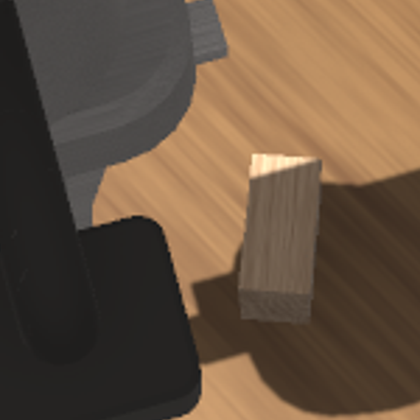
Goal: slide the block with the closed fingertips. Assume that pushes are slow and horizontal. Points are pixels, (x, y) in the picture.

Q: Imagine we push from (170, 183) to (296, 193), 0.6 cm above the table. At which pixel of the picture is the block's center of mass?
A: (281, 239)

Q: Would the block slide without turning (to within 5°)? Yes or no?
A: No
